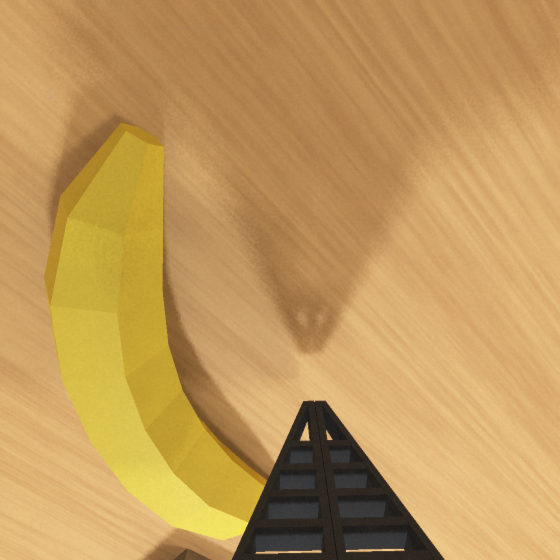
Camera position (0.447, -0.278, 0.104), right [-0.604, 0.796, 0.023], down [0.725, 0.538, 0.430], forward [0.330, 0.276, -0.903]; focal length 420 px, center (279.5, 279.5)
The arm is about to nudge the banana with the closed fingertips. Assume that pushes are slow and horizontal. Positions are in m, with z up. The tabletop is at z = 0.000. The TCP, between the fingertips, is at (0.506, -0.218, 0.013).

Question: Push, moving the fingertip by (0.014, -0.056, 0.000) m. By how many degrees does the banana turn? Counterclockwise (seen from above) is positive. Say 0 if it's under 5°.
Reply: 15

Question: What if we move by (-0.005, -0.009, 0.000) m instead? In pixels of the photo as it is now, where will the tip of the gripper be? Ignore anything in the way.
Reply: (300, 382)
